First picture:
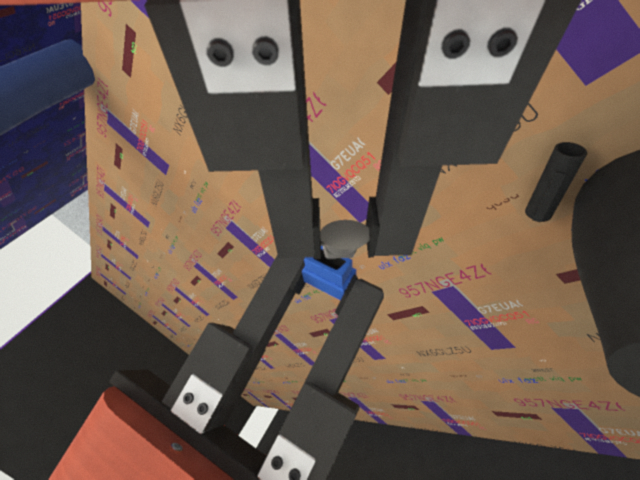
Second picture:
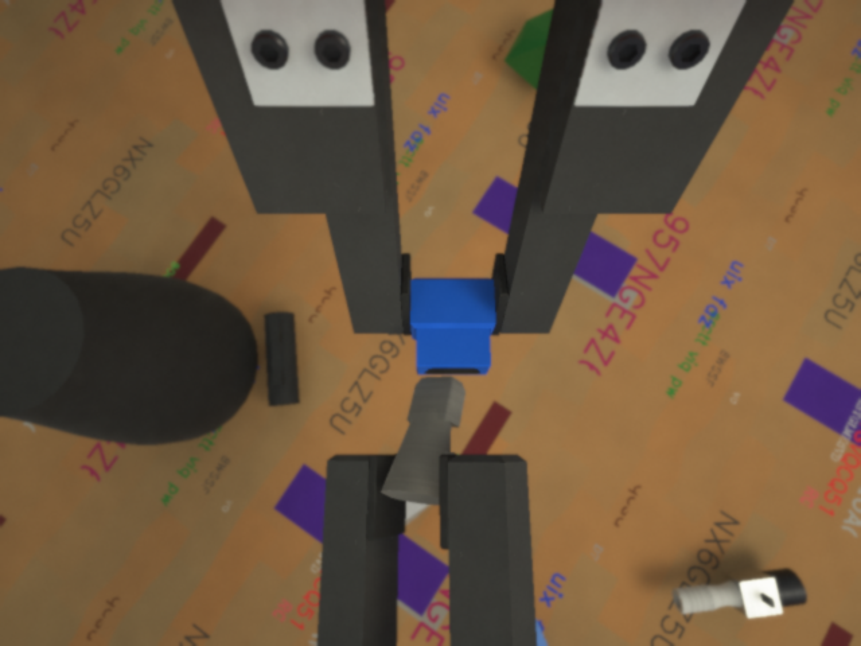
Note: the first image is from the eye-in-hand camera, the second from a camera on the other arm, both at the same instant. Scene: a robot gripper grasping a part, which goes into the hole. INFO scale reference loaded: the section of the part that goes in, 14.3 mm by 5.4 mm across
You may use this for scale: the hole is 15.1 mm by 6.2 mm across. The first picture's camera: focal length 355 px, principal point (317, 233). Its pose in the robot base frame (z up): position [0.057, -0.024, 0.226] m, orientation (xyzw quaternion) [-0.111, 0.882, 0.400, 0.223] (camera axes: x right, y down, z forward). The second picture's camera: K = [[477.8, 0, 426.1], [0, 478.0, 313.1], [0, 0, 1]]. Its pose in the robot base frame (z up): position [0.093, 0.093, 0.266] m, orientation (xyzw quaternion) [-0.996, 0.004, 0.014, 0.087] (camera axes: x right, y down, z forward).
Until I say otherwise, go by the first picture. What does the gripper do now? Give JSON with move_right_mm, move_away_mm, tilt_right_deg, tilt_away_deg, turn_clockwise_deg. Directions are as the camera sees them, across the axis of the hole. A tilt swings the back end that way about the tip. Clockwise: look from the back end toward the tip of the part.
{"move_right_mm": -4.9, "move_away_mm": -1.8, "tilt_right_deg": -4, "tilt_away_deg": 16, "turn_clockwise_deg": 31}
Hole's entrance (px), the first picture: (328, 259)
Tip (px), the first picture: (339, 253)
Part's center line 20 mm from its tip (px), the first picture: (343, 241)
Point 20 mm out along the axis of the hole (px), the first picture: (325, 235)
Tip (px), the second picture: (439, 380)
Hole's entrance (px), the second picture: (452, 371)
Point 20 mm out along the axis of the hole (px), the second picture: (454, 451)
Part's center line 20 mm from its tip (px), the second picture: (423, 454)
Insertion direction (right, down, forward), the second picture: [0.00, -0.94, 0.34]
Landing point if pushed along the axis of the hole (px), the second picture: (439, 374)
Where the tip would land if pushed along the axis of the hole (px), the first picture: (339, 254)
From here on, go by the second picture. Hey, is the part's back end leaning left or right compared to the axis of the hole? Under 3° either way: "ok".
Left
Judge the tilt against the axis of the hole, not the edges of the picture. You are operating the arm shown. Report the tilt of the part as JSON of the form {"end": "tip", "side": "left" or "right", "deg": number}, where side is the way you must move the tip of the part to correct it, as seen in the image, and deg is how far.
{"end": "tip", "side": "left", "deg": 12}
